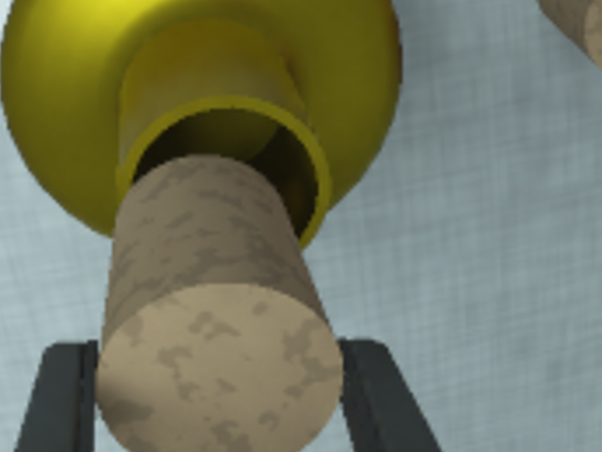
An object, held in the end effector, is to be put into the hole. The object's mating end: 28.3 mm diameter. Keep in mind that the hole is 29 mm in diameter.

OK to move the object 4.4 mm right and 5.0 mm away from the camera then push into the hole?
No. That move goes the wrong way. Shift the object 4.4 mm right and 5.0 mm towards the camera. Then slide it straight in.
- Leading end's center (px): (201, 234)
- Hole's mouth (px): (224, 195)
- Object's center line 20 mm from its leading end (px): (210, 304)
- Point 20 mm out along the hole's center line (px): (236, 261)
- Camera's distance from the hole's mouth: 15.5 cm
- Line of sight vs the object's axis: 29°
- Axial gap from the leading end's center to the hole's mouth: 1.9 mm
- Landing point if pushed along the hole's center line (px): (200, 228)
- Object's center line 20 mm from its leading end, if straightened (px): (210, 304)
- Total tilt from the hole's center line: 0°
